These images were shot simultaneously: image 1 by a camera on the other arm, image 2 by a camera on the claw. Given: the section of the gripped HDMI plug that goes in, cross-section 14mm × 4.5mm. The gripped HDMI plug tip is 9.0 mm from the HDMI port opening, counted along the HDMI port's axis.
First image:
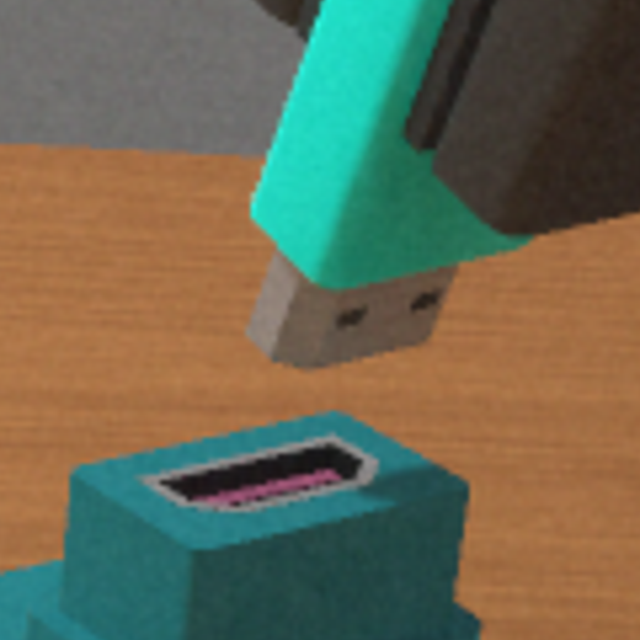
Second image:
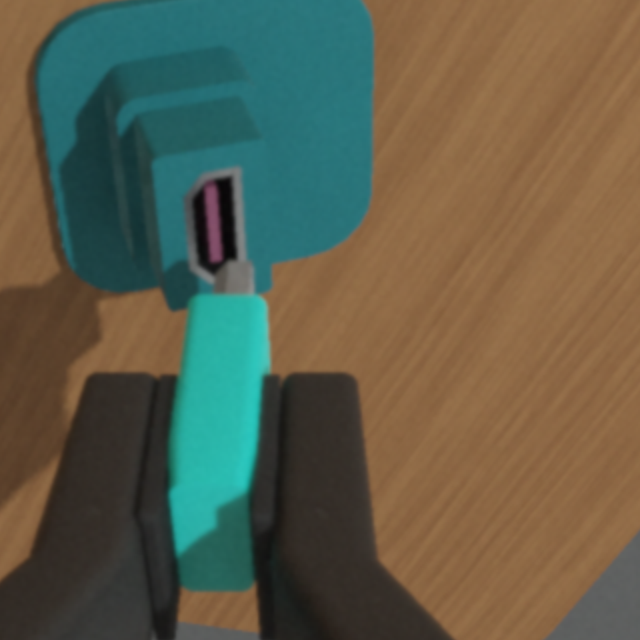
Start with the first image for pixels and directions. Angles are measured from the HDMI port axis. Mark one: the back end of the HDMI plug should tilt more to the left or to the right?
left

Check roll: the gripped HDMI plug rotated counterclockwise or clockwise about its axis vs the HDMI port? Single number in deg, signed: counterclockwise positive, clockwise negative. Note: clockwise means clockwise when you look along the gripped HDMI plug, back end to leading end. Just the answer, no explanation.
0

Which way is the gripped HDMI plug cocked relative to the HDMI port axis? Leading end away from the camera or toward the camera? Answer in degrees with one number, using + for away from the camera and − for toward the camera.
+15

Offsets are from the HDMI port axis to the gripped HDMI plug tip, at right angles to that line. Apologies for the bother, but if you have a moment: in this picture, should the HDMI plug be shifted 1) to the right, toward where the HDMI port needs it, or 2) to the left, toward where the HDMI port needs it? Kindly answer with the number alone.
2

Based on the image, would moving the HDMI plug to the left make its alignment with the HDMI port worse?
No

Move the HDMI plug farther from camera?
No

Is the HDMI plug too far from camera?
Yes
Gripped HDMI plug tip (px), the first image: (348, 338)
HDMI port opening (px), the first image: (271, 477)
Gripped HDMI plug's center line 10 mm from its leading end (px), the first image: (394, 218)
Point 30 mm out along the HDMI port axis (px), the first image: (322, 39)
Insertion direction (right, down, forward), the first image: [-0.04, 0.93, 0.36]
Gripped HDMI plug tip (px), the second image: (236, 306)
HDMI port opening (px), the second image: (215, 228)
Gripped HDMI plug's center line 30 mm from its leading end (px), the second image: (219, 480)
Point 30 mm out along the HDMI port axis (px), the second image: (284, 386)
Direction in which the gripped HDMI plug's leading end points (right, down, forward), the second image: [0.00, -0.67, 0.74]
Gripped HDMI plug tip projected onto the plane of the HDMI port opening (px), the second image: (217, 262)
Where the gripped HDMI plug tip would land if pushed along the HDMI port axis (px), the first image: (332, 464)

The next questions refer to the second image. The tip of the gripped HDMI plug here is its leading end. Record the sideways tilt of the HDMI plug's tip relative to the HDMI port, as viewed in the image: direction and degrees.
Right, 17°

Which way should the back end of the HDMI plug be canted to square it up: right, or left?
It should be canted right.
